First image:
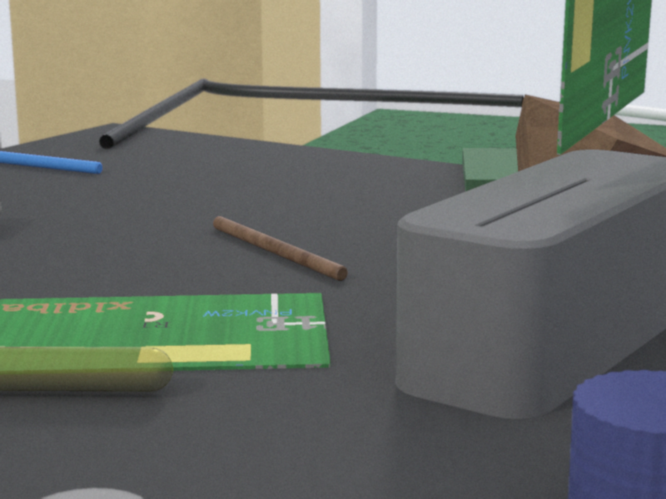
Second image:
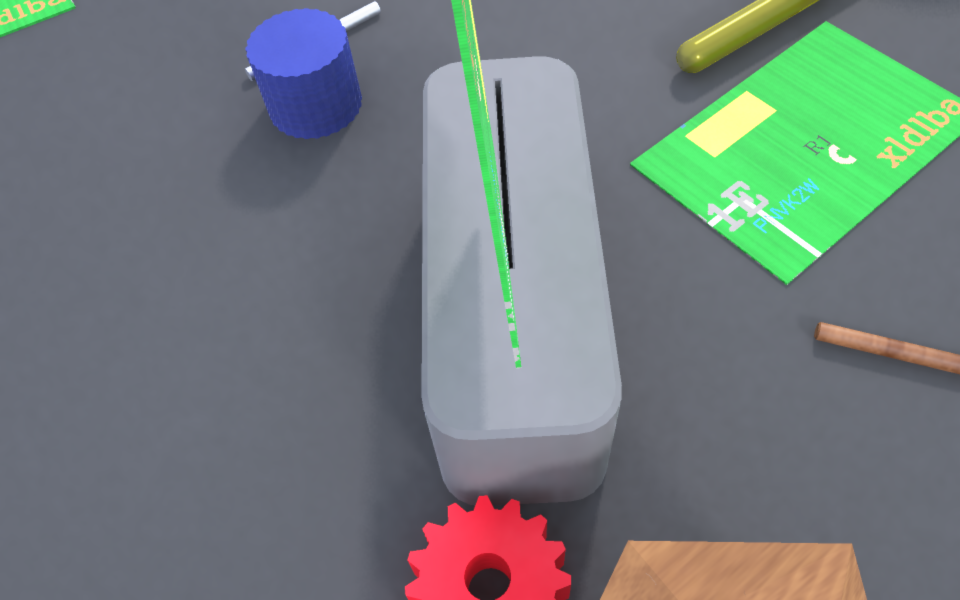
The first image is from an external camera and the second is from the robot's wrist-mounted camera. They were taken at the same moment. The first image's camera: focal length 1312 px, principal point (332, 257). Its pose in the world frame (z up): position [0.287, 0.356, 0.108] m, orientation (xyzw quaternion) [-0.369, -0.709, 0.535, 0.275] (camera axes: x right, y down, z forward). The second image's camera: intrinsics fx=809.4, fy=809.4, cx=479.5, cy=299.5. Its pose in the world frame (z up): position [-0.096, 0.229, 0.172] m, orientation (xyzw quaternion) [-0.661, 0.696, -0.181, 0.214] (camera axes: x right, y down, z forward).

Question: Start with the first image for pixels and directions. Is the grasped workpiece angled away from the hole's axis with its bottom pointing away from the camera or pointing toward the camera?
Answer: away

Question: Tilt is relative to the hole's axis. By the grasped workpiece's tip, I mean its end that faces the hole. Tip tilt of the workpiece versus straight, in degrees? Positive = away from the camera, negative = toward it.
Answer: +8°

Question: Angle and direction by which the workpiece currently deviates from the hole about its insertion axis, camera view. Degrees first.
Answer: 3° counterclockwise

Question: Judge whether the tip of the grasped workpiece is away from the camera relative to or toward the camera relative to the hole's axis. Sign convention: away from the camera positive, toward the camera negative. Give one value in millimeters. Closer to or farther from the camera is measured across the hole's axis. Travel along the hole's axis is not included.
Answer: 28.9

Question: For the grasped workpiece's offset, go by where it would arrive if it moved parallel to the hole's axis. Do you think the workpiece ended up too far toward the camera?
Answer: No

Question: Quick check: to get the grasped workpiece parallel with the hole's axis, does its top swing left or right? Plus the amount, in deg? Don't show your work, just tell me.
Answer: left, 1°
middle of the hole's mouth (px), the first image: (537, 200)
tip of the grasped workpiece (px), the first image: (603, 122)
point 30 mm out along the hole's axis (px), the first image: (542, 68)
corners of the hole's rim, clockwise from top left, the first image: (478, 224), (584, 179), (589, 179), (483, 225)
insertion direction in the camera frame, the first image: [0.00, 0.96, 0.28]
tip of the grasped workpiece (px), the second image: (504, 249)
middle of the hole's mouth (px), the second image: (503, 165)
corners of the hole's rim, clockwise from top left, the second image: (494, 82), (500, 82), (512, 263), (506, 263)
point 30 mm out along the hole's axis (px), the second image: (497, 58)
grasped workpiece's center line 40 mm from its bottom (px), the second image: (473, 63)
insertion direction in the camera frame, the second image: [0.06, 0.54, 0.84]
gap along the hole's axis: 13.3 mm
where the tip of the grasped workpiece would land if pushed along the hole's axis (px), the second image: (506, 288)
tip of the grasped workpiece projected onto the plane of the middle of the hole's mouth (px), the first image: (600, 175)
